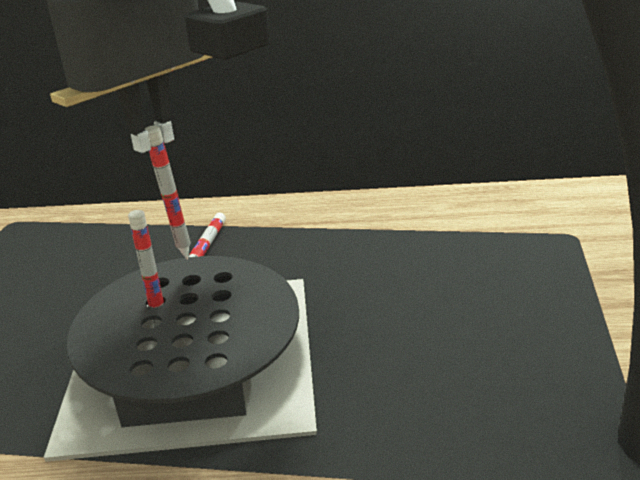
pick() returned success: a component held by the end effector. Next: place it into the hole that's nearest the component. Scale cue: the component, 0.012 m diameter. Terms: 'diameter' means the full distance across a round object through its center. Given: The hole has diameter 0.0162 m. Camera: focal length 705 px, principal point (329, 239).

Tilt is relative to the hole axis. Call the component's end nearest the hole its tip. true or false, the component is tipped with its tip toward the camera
false

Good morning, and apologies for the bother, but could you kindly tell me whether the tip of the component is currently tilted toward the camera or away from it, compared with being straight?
Away

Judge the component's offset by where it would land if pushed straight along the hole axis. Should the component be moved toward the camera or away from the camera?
toward the camera

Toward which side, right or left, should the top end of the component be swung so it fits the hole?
right
